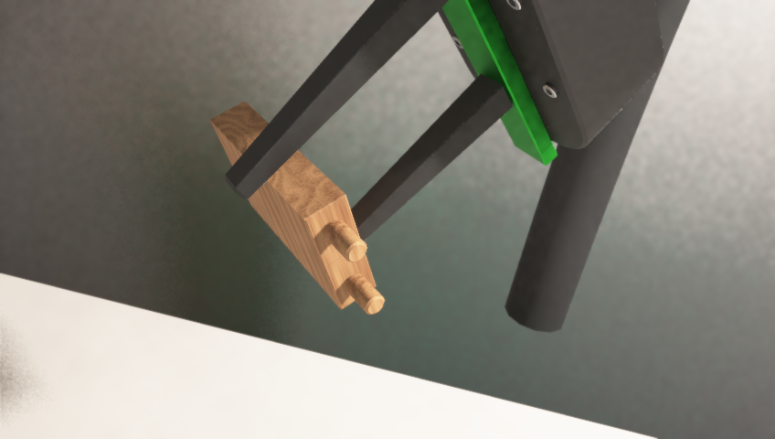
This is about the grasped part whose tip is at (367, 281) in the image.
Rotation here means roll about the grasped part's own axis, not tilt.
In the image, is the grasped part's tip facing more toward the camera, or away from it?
toward

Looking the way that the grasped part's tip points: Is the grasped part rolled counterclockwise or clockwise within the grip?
counterclockwise
